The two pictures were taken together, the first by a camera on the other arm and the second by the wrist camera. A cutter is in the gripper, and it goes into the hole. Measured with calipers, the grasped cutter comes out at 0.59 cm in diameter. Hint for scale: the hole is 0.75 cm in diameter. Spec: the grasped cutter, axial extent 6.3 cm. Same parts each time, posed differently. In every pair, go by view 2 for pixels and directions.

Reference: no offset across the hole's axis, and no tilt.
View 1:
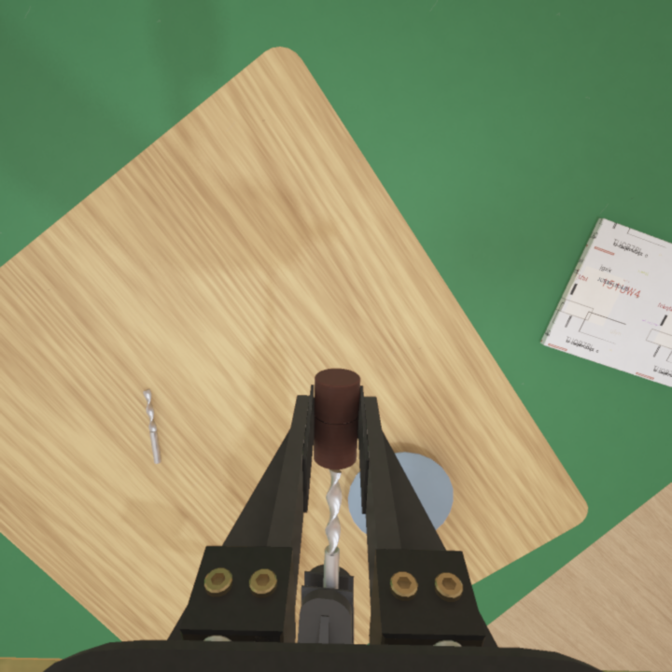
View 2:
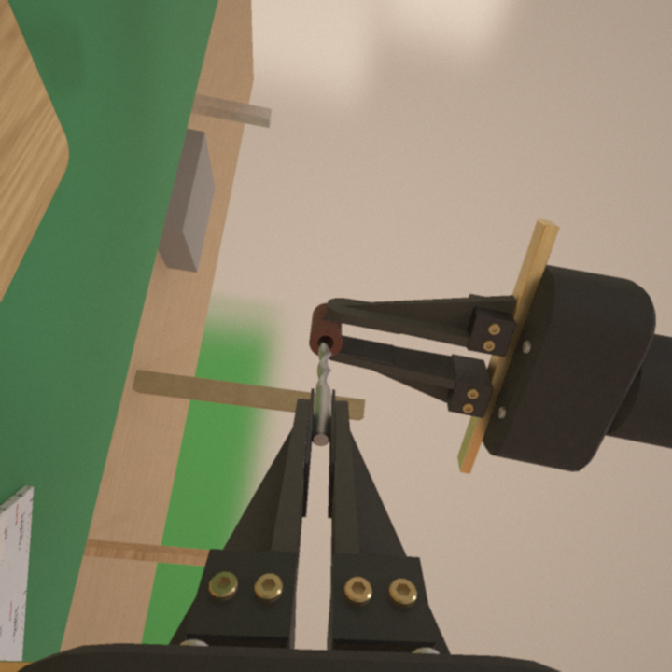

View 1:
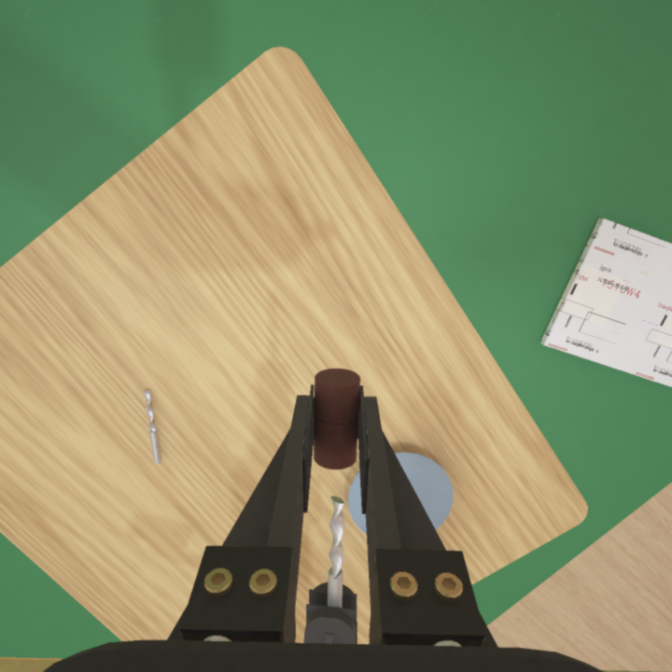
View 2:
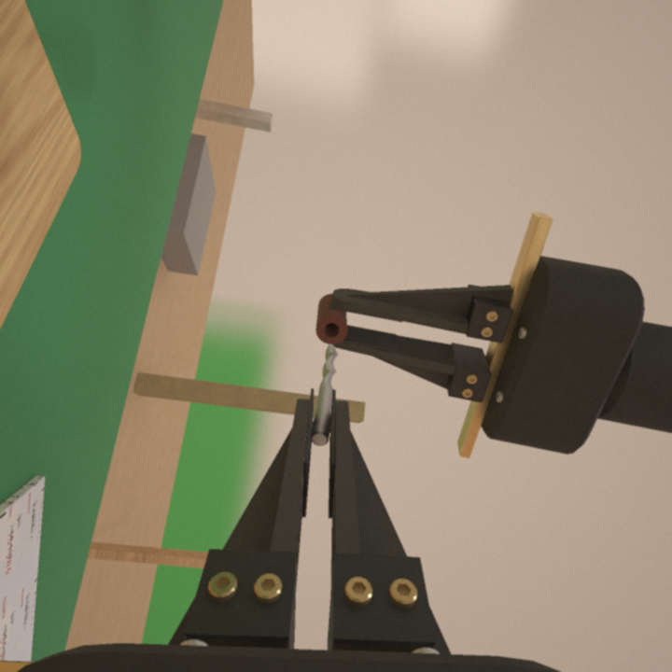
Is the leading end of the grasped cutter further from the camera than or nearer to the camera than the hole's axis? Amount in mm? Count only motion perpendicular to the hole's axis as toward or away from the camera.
1.4 mm further

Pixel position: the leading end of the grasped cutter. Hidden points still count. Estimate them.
(332,349)

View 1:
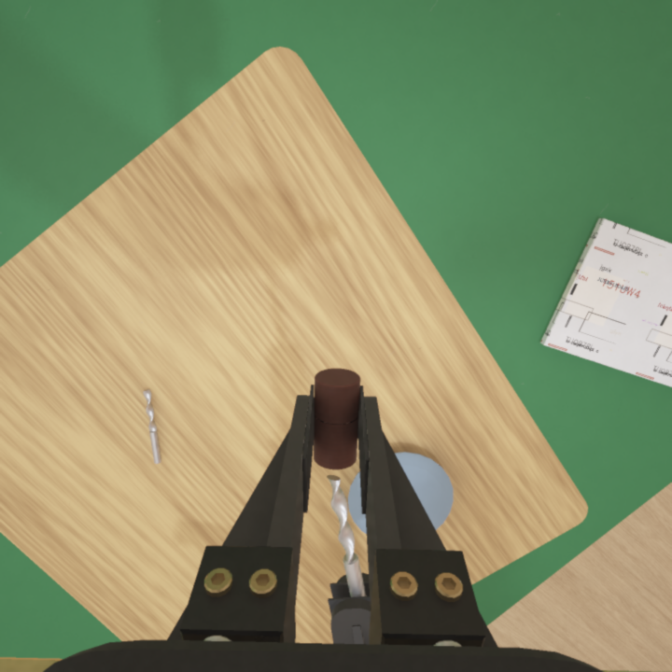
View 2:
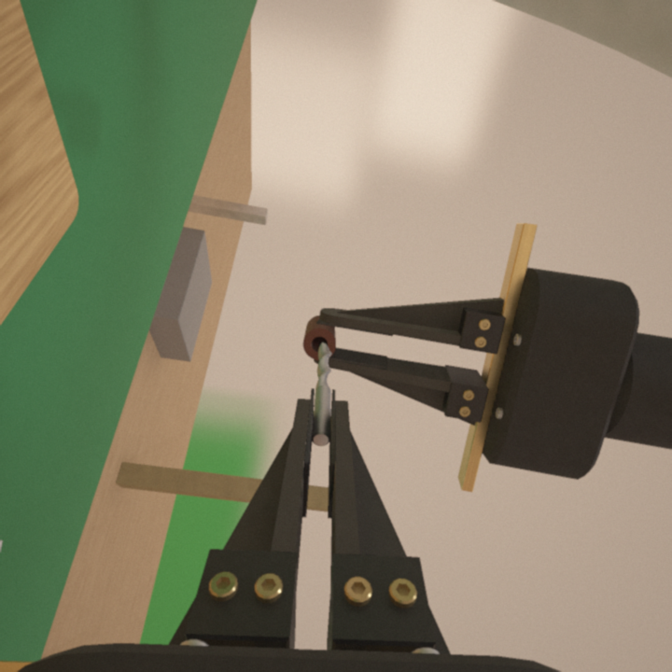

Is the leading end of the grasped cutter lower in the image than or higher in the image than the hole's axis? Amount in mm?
0.0 mm

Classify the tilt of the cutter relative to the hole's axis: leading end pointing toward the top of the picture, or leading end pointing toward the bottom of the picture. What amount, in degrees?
11.8 deg up

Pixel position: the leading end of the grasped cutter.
(325,348)
